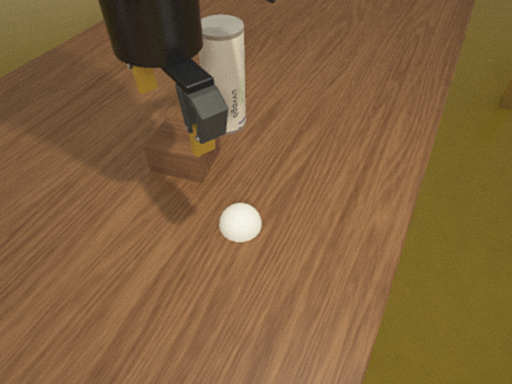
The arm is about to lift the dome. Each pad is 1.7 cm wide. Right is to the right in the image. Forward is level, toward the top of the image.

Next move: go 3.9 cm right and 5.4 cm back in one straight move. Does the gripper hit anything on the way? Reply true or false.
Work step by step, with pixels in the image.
Path of the gripper's tip: (173, 117) to (213, 160)
Height above the table: 12.0 cm to 12.0 cm
Nothing is in the way.
Answer: false
